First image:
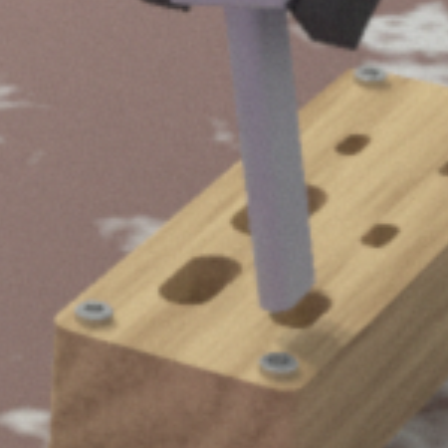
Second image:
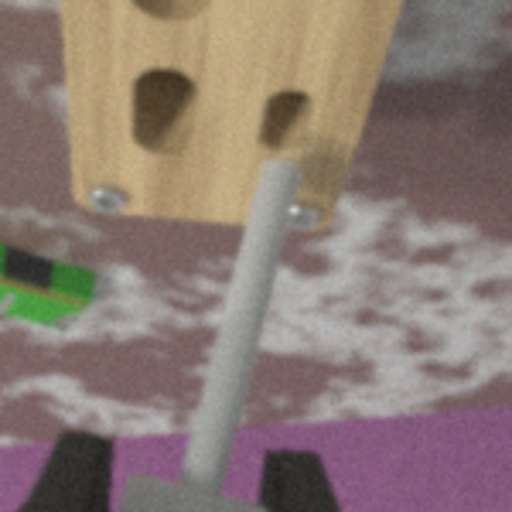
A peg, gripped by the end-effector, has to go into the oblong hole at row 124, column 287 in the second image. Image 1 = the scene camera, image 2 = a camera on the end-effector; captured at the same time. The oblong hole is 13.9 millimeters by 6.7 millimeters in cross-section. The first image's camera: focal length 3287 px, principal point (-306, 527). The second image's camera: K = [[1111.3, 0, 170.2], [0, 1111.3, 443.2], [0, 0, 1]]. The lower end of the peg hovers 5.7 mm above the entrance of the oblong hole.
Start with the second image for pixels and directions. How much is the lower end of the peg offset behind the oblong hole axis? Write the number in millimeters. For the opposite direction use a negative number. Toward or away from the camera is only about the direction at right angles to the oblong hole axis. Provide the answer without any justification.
6.8
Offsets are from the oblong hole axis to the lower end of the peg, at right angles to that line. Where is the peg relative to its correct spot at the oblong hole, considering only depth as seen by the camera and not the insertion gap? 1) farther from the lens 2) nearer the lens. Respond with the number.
1
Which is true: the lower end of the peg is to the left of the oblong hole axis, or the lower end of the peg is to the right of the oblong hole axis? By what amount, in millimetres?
0.9 mm left
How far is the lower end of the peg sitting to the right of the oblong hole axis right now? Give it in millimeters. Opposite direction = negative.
-0.9
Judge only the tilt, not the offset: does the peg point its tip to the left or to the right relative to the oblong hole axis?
right
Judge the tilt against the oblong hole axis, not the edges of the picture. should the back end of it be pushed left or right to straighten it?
right
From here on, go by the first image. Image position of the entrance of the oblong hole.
(303, 307)
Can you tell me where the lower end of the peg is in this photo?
(287, 292)
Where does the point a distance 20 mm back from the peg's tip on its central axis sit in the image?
(274, 177)
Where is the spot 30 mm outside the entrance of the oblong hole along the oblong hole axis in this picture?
(320, 137)
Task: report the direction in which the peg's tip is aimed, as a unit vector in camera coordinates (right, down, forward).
[0.19, 0.86, 0.48]
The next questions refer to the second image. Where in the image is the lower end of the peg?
(278, 184)
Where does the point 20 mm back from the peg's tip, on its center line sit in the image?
(248, 301)
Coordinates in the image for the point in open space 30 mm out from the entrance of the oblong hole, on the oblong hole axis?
(279, 304)
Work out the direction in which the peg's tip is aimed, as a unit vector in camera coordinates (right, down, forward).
[0.25, -0.92, 0.32]
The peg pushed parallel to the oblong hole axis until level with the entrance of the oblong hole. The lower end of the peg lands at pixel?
(280, 153)
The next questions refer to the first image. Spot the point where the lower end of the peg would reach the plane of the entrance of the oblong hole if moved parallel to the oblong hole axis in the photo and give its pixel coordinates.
(284, 324)
